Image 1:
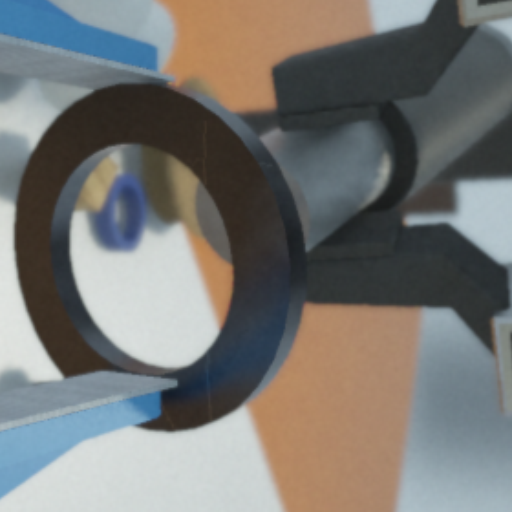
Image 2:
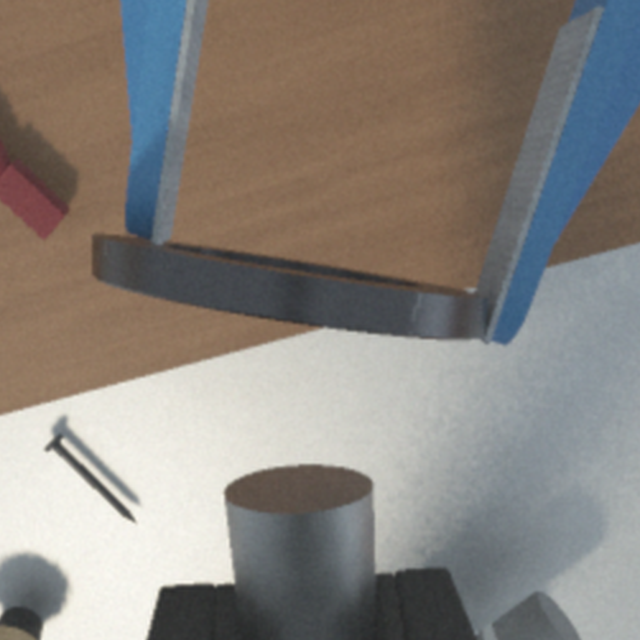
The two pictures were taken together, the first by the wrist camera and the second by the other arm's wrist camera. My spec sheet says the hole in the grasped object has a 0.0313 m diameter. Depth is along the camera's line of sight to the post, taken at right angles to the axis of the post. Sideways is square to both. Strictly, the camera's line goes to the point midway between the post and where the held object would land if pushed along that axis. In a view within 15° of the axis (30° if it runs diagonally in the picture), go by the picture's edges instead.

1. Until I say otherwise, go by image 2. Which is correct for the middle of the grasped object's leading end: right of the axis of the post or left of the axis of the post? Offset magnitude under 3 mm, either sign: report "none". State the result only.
none

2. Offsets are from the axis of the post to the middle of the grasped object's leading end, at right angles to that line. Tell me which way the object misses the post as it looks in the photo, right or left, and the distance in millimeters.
Right, 0.9 millimeters

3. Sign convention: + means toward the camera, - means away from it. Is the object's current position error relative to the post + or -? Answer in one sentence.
The error is -.

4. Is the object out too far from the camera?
Yes

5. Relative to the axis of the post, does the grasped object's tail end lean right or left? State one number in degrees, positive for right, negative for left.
11

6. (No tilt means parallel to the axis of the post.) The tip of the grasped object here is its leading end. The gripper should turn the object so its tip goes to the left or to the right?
So the tip goes to the right.

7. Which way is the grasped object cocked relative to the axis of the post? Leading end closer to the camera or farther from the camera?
Closer

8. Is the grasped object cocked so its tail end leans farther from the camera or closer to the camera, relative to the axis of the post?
Farther
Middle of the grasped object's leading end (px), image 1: [153, 255]
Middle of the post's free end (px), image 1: [249, 213]
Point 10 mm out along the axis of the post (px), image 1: [218, 233]
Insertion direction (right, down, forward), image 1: [0.59, -0.30, 0.75]
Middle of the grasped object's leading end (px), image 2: [293, 304]
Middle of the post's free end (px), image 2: [298, 487]
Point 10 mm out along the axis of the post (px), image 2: [293, 411]
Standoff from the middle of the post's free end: 0.0223 m
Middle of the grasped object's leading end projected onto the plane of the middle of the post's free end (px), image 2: [304, 479]
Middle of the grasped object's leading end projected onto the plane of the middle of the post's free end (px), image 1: [231, 208]
